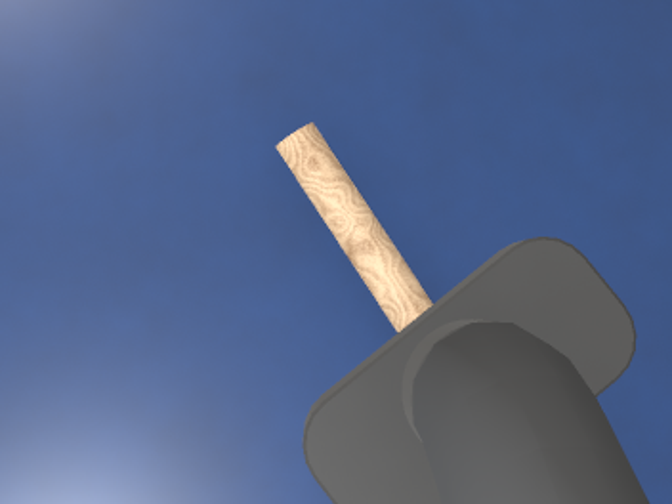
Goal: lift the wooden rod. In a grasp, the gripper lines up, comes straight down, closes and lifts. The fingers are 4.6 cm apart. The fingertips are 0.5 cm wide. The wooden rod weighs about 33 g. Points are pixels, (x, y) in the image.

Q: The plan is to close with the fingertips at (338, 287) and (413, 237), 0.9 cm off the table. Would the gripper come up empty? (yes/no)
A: no
